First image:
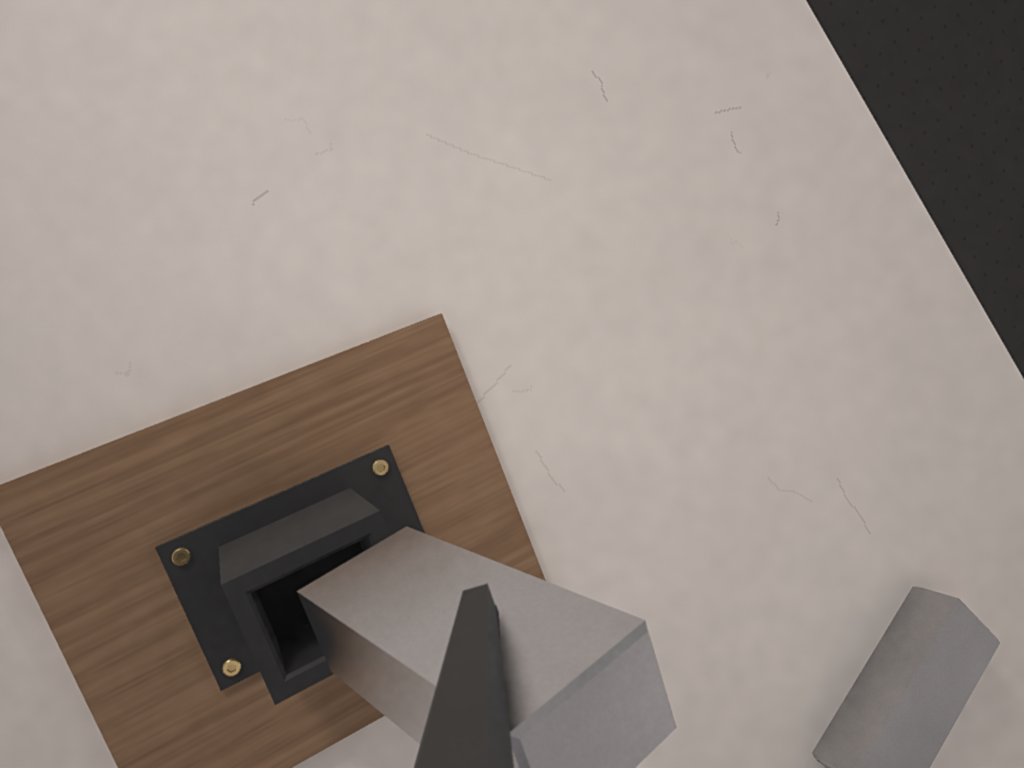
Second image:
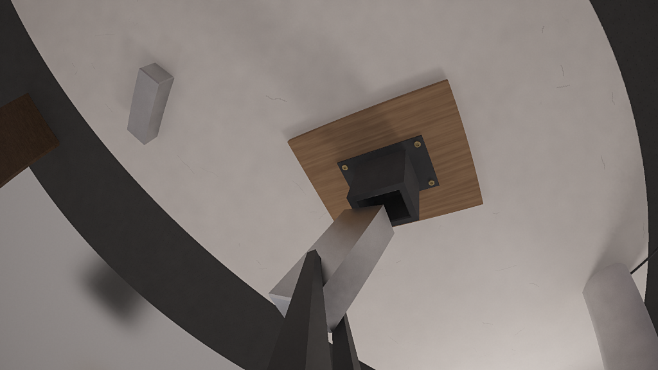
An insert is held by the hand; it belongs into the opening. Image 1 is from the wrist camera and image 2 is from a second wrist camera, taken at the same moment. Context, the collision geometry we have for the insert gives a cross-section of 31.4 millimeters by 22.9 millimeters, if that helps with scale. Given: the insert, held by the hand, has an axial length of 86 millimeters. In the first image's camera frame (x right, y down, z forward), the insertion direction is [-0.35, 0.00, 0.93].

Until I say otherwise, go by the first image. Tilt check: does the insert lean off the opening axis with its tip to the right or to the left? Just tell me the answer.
left
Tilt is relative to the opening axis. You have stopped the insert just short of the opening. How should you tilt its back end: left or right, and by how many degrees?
Left, 16°
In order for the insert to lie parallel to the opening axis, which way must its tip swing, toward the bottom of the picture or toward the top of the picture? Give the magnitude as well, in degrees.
down, 3 degrees
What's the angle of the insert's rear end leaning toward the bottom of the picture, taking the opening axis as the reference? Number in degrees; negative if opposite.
3
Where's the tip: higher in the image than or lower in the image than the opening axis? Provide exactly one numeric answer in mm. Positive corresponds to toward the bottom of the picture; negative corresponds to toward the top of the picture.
-4
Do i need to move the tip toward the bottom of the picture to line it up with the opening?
yes
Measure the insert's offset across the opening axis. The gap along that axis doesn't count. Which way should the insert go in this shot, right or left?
It should go left.
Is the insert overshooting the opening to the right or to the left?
right
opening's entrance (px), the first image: [328, 605]
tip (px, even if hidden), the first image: [367, 595]
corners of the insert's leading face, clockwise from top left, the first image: [301, 591], [402, 531], [427, 599], [331, 662]
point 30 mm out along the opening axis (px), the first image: [347, 640]
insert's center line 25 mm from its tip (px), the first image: [417, 624]
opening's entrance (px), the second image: [383, 209]
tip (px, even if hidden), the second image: [369, 220]
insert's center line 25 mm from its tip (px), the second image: [353, 242]
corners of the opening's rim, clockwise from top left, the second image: [356, 202], [399, 190], [410, 216], [368, 226]
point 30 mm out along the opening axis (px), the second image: [378, 239]
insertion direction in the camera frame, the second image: [0.25, -0.53, 0.81]
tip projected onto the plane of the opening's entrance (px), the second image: [371, 212]
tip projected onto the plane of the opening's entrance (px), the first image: [361, 587]
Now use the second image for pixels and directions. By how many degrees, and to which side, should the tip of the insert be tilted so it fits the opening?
16° to the left
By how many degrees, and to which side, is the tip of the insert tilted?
16° to the right
